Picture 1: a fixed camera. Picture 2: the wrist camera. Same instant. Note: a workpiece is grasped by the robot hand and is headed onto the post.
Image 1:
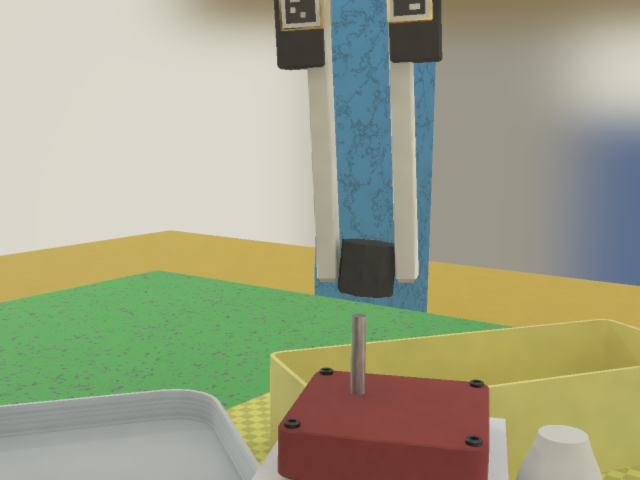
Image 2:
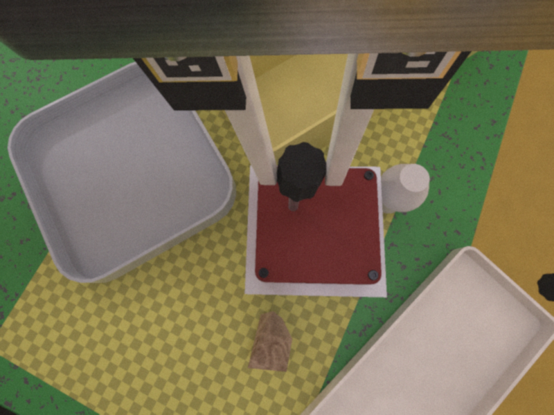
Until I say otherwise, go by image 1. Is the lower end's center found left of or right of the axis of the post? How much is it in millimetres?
2.1 mm right
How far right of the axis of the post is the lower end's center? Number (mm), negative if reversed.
2.1
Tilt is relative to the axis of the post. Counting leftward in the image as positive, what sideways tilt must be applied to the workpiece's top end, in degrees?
5°
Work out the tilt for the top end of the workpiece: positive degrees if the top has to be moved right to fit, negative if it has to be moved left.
-5°
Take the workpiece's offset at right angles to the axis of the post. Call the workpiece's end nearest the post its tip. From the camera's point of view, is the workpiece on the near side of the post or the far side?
The far side.
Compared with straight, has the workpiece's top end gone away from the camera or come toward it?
Away
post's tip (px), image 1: (359, 315)
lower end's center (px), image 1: (364, 292)
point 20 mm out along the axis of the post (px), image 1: (360, 267)
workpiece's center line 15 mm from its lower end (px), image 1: (368, 256)
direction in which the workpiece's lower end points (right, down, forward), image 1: [-0.10, 0.99, 0.11]
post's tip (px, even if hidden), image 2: (294, 192)
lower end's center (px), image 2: (298, 180)
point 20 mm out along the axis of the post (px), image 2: (295, 181)
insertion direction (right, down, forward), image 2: [0.02, 0.23, 0.97]
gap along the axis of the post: 8.9 mm
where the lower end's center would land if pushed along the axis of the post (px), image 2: (297, 185)
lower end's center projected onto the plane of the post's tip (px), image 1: (364, 313)
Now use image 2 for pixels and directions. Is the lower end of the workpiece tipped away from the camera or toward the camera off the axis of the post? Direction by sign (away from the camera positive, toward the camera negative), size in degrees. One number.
-3
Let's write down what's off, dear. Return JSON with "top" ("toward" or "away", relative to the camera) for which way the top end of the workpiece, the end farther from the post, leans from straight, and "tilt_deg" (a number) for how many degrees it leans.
{"top": "away", "tilt_deg": 3}
